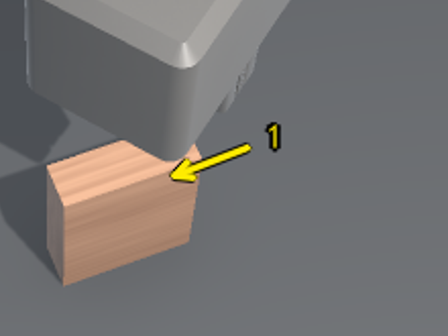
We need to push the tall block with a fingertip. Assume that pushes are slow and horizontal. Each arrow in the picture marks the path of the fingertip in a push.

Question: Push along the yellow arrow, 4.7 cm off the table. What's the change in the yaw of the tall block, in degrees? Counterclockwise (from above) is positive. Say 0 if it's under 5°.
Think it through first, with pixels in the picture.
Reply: The push goes from [247, 147] to [174, 175].
In the picture, it goes mostly left.
The center of mass is at [121, 205]. Projected to the push's height, it's at [121, 196].
The push's line passes through the center of mass.
Pushing left, through the center of mass, slides it with almost no turn.
Answer: 0
